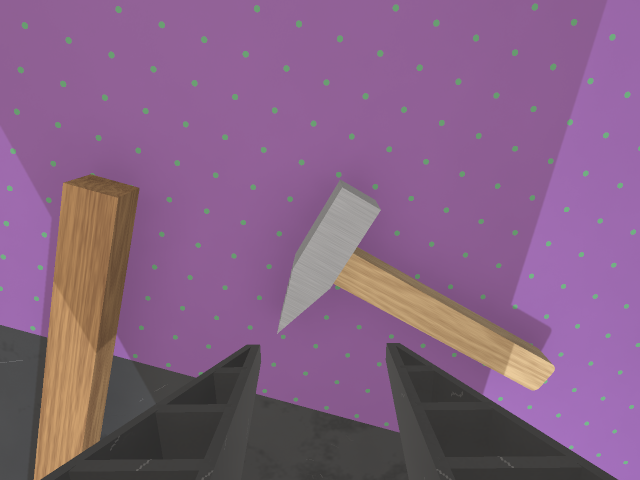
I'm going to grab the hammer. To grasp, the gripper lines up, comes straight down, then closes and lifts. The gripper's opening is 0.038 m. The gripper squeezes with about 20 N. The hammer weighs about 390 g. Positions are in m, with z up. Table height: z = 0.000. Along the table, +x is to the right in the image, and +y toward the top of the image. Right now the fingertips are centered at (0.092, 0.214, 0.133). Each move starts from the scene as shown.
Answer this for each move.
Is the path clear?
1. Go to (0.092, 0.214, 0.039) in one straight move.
Yes.
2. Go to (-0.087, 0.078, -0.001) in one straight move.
No.
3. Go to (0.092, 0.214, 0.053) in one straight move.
Yes.
